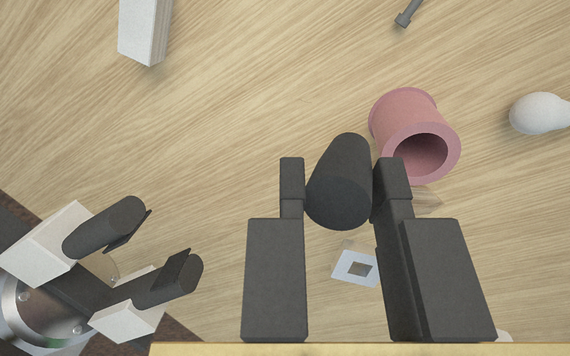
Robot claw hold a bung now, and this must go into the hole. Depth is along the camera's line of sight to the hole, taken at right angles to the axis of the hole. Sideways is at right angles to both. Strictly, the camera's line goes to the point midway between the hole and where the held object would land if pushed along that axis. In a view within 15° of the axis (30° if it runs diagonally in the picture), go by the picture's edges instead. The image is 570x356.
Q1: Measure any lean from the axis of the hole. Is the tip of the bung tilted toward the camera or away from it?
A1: away

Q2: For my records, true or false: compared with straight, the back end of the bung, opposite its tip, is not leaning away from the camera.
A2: True

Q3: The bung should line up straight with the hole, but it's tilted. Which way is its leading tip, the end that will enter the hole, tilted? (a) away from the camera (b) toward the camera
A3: a

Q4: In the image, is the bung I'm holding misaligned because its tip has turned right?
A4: Yes

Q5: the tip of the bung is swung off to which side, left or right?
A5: right

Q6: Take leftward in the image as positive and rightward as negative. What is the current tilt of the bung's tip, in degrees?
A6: -9°

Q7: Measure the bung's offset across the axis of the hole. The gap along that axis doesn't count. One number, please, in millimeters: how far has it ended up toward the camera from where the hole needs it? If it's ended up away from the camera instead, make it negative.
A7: +17.4 mm

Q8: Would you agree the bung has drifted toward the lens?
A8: Yes

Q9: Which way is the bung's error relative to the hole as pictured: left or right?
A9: Left
